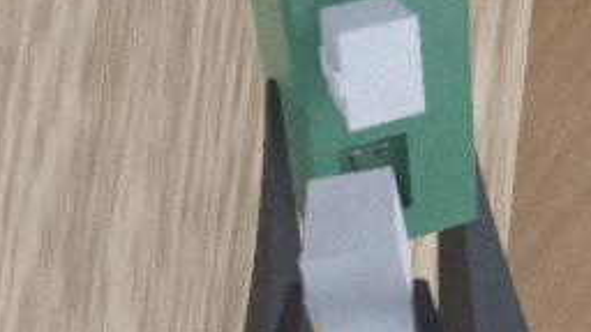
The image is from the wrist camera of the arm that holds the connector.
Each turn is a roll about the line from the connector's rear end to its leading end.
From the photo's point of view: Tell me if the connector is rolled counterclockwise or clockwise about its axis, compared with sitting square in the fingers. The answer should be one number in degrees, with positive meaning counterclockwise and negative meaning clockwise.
10.2
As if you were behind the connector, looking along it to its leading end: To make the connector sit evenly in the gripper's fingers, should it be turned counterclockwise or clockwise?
clockwise
